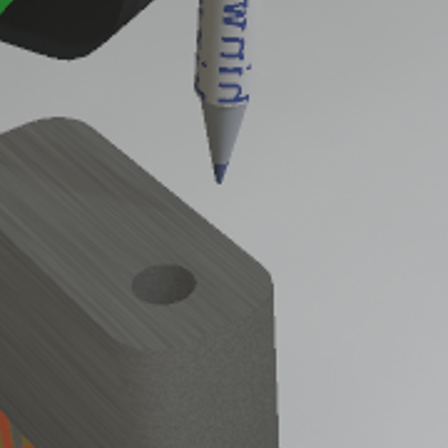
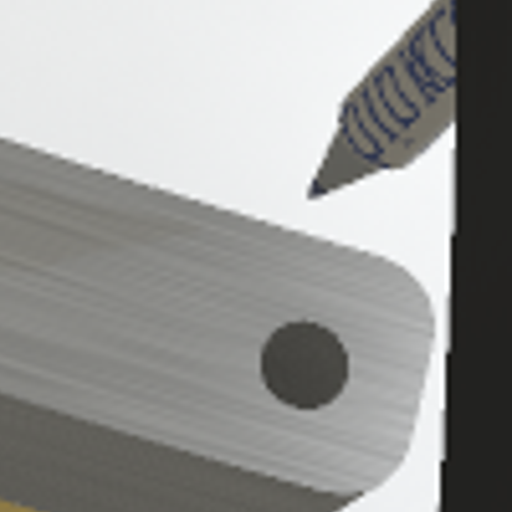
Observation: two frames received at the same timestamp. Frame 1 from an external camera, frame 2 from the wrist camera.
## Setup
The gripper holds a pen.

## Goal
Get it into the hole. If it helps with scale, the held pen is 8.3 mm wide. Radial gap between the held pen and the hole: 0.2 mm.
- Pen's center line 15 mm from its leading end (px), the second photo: [379, 128]
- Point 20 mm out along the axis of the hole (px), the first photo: [154, 160]
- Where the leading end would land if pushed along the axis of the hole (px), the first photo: [221, 230]
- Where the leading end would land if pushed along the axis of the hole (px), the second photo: [286, 225]

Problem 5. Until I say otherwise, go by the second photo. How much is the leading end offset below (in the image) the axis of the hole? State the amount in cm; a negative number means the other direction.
-1.41

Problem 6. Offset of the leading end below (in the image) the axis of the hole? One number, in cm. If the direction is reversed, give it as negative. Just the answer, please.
-1.41
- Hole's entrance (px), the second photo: [304, 365]
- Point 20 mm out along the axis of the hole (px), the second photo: [375, 298]
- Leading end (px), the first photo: [218, 182]
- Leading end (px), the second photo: [311, 195]
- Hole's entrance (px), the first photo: [163, 284]
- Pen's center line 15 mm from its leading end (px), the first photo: [224, 92]

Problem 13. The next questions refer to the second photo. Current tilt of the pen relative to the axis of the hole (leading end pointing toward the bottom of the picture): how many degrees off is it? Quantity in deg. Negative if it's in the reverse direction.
+1

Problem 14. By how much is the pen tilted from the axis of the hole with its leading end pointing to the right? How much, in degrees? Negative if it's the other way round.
-6

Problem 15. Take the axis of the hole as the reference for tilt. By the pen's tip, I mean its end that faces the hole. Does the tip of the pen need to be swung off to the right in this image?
Yes.

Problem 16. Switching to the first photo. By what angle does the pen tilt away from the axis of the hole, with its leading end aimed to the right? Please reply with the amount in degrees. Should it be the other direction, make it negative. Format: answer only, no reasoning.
-5

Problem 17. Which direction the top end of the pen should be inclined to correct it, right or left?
It should be inclined to the left.
